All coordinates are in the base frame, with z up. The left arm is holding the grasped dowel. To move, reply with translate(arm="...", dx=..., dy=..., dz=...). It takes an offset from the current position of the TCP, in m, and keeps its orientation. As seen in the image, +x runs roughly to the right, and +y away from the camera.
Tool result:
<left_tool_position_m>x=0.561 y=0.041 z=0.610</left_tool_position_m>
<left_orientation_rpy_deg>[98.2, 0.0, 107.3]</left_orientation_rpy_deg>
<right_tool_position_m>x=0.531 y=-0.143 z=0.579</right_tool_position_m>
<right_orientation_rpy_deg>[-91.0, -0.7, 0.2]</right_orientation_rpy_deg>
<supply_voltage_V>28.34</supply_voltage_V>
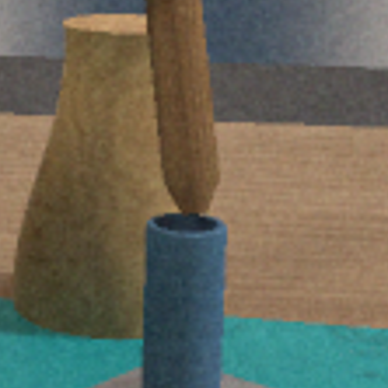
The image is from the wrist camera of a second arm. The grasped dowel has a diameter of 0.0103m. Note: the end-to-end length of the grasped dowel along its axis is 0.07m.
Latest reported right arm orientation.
[-91.0, -0.7, 0.2]
